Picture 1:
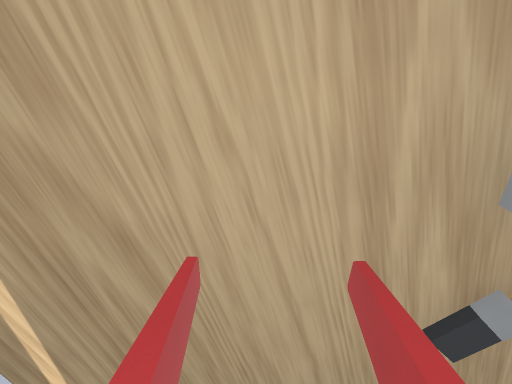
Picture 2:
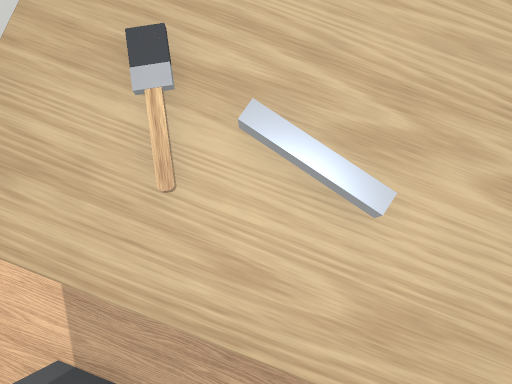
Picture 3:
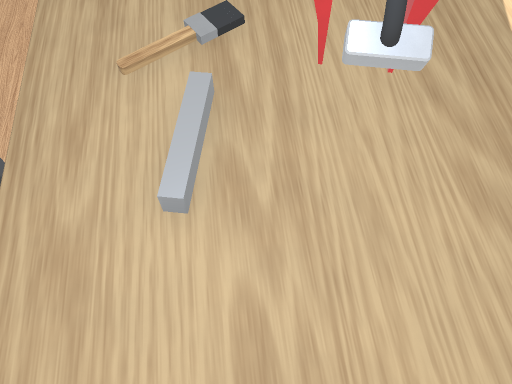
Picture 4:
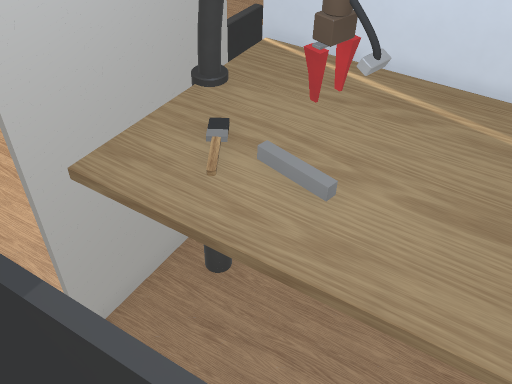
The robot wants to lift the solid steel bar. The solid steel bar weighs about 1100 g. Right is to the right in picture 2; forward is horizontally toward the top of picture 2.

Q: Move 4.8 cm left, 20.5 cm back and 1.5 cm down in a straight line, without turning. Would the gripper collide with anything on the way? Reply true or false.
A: false
